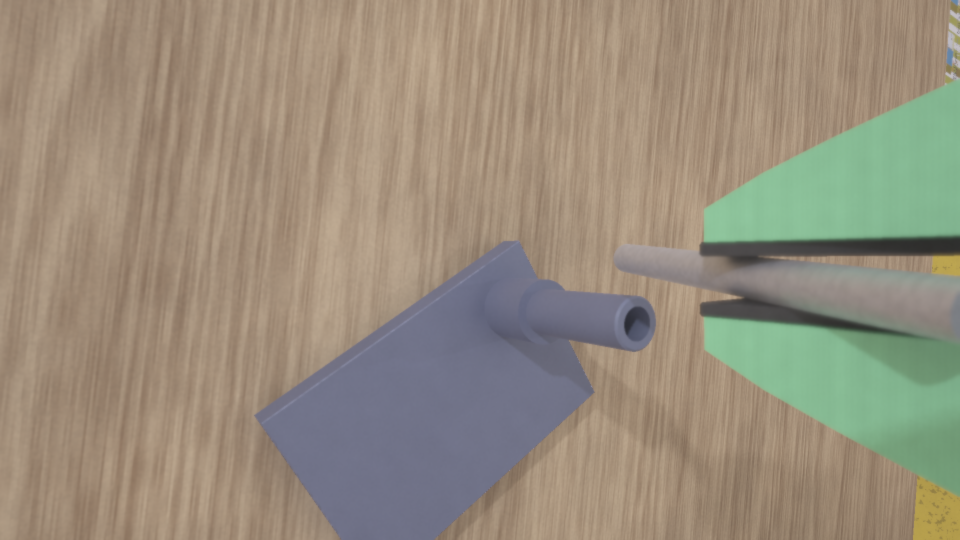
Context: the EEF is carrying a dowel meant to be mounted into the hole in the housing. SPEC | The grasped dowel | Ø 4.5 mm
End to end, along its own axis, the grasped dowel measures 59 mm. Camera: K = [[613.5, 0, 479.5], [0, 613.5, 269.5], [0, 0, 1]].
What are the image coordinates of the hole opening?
(637, 323)
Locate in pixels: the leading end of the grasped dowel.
(627, 258)
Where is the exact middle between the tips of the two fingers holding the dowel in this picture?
(733, 277)
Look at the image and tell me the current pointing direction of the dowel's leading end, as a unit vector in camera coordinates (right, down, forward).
[-0.16, -0.08, 0.98]
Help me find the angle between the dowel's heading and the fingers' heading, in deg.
28 degrees
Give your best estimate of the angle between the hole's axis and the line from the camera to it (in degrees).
45 degrees
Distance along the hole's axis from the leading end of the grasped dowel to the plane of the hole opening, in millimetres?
5 mm
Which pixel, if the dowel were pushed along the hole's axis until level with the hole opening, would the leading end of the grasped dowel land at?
(607, 258)
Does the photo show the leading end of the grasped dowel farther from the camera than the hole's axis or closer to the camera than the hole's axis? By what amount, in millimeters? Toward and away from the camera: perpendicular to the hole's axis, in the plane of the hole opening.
Closer, 8 mm
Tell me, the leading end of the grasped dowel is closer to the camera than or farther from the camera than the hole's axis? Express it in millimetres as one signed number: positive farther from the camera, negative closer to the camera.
-8
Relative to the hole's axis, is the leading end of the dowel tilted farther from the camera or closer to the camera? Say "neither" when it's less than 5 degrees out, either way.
Farther
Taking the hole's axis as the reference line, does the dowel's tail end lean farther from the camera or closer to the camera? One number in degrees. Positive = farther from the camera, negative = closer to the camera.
-21
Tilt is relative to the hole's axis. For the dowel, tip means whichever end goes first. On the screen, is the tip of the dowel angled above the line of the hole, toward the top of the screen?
Yes
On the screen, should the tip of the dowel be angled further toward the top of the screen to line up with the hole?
No
